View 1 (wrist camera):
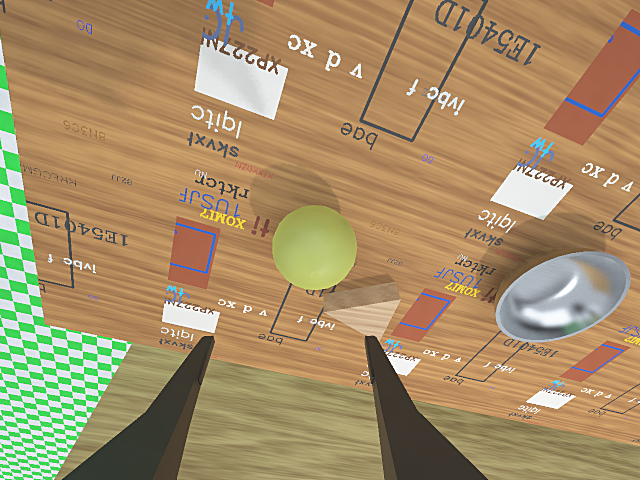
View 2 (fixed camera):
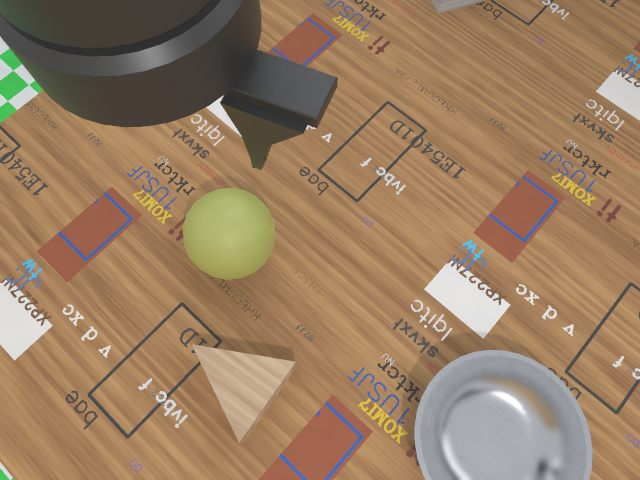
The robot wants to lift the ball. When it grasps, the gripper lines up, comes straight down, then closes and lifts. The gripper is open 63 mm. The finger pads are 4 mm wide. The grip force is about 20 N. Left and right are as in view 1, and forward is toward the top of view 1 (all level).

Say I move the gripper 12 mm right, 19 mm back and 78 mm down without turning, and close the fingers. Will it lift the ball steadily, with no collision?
Yes

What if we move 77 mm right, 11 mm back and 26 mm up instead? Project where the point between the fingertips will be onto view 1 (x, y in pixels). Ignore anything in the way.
(491, 413)

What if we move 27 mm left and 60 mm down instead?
(249, 253)
